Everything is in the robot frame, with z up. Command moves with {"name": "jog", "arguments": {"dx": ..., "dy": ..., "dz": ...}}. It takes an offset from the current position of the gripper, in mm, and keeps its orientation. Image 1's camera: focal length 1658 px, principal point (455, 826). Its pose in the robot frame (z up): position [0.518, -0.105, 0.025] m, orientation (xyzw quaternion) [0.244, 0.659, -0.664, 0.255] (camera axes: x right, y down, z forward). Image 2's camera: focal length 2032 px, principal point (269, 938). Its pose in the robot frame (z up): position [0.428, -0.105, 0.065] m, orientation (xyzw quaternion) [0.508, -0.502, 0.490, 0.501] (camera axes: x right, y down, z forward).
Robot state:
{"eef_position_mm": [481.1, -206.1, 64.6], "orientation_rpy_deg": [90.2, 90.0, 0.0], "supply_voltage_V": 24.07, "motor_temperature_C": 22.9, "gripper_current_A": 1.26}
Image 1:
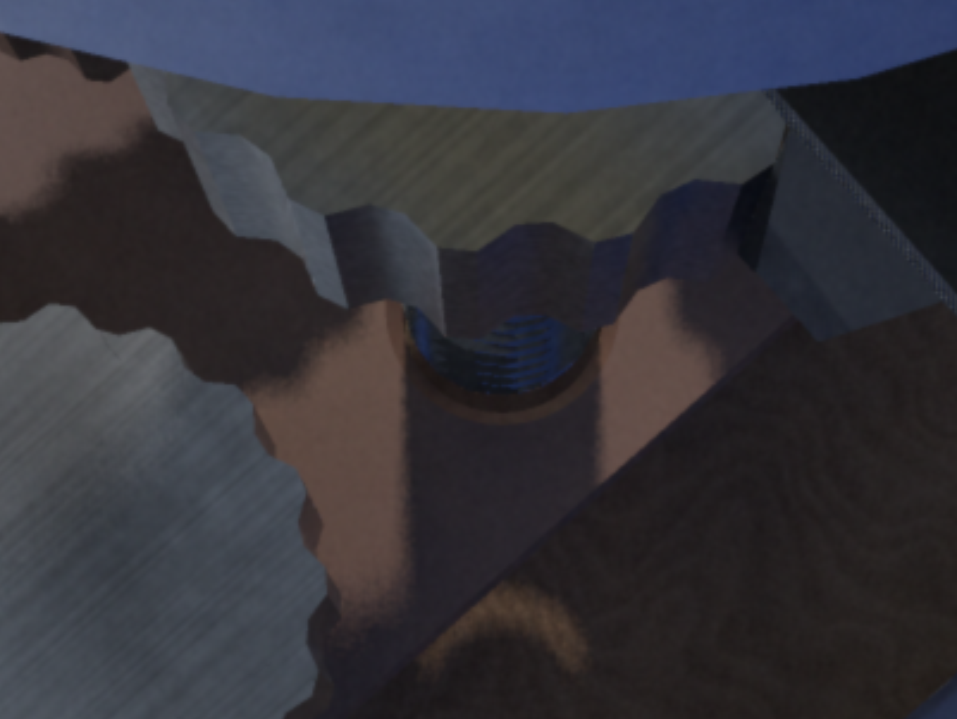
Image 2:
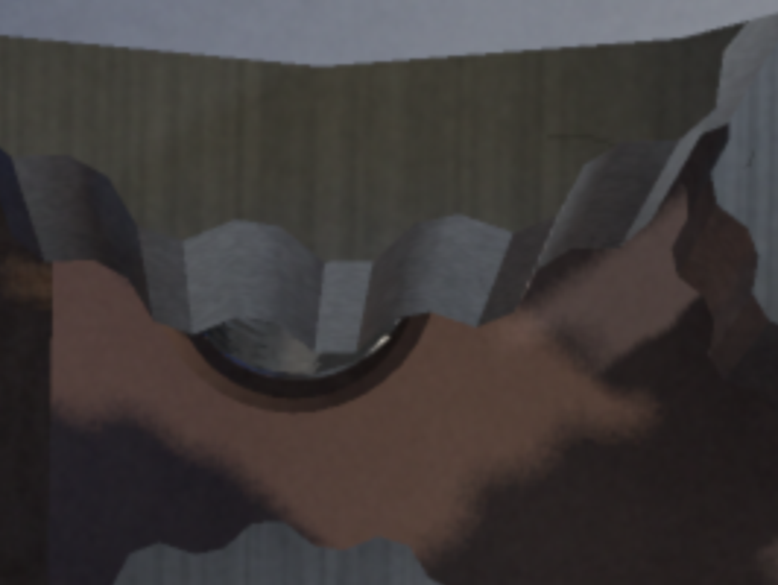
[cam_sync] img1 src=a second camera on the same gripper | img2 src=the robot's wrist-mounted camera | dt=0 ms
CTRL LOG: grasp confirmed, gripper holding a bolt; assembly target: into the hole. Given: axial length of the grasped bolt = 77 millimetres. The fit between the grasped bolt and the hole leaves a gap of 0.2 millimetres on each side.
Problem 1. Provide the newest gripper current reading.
1.26 A

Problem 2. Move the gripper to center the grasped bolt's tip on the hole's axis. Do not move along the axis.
{"name": "jog", "arguments": {"dx": 0.0, "dy": 0.0, "dz": -0.1}}
